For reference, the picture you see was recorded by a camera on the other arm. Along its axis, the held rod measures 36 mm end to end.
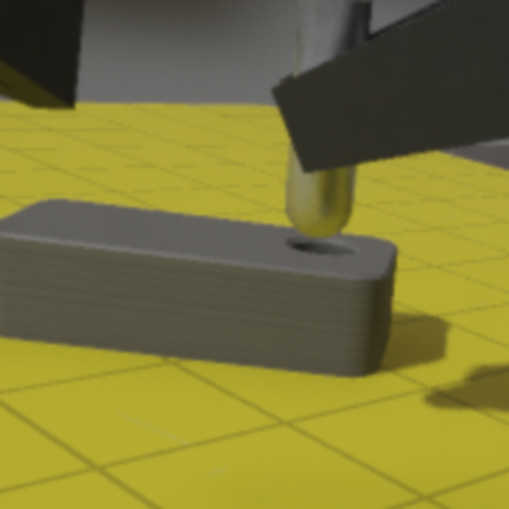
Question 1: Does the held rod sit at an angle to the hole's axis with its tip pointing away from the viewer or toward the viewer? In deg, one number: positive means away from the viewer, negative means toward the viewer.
0
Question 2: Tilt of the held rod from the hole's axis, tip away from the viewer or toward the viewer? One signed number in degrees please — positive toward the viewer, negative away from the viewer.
0
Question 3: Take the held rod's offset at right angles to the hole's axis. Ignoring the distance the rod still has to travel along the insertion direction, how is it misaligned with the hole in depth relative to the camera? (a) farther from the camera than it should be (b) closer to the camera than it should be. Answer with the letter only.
b
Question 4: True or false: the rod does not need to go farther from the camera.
False
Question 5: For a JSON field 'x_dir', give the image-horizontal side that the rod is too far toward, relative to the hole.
left
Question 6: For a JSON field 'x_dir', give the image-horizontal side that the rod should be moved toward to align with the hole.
right
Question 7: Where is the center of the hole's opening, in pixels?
(323, 245)
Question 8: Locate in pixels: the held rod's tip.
(316, 236)
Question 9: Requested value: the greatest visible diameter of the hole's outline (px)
66 px
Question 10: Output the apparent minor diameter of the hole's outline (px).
15 px
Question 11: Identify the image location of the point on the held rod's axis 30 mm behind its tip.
(333, 38)
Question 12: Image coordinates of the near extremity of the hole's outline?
(322, 253)
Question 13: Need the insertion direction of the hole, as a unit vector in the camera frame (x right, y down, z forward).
[-0.13, 0.95, 0.27]
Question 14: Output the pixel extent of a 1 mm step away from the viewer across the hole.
1.2
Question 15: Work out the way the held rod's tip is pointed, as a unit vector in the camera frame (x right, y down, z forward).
[-0.13, 0.95, 0.27]
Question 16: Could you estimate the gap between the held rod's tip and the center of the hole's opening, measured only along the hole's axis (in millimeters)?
13.5 mm
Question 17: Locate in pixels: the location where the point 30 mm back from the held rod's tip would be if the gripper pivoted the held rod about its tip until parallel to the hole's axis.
(333, 38)
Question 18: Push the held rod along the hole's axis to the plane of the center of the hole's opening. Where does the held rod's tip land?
(309, 320)
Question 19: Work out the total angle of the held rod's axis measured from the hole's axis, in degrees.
0°
